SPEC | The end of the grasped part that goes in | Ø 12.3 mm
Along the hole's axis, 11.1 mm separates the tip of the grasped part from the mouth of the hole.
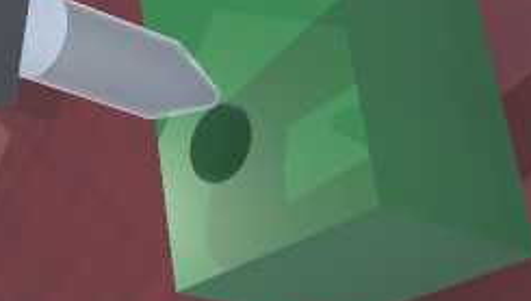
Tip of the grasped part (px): (212, 98)
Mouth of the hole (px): (219, 143)
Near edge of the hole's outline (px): (248, 152)
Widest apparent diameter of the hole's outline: 84 px
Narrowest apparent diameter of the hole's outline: 58 px
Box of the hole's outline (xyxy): [189, 102, 251, 183]
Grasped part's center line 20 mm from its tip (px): (115, 63)
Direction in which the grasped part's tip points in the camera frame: [0.81, 0.21, 0.55]
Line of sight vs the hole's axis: 46°
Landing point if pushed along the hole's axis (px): (262, 114)
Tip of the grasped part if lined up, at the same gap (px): (170, 127)
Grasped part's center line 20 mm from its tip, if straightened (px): (115, 64)

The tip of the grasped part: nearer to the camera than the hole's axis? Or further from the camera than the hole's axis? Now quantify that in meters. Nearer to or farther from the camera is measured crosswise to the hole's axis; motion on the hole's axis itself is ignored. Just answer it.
Nearer, 0.007 m

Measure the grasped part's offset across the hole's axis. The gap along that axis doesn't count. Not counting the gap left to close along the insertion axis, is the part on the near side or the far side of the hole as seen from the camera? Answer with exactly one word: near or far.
near

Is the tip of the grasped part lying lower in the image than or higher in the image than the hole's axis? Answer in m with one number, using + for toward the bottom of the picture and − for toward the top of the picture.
-0.006

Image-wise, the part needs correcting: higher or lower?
Lower
